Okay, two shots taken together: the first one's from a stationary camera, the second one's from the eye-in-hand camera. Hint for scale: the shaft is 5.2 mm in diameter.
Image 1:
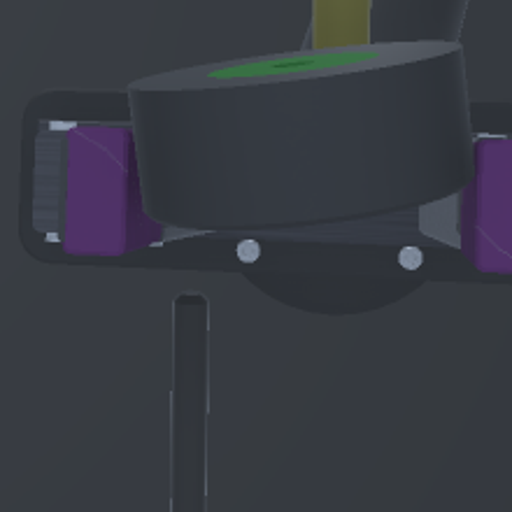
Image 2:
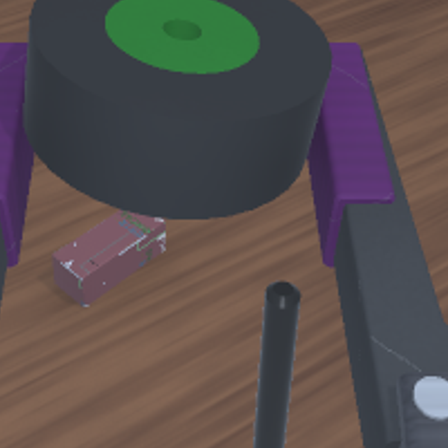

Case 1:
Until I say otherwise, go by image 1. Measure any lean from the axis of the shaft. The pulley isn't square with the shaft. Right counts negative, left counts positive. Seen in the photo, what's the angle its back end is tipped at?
8.0°
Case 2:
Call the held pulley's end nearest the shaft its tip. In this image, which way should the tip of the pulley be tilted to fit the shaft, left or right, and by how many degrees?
Left, 8.0 degrees
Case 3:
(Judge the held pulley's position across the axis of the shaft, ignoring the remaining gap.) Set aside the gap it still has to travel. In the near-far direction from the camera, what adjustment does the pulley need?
Move it farther from the camera.
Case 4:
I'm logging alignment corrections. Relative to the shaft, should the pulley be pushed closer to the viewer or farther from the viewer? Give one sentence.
It should be pushed farther from the viewer.
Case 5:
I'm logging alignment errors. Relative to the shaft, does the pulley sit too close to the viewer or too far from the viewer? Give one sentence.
It sits too close to the viewer.
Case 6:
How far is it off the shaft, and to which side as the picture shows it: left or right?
15.5 mm to the right
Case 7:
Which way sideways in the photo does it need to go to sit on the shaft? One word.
left
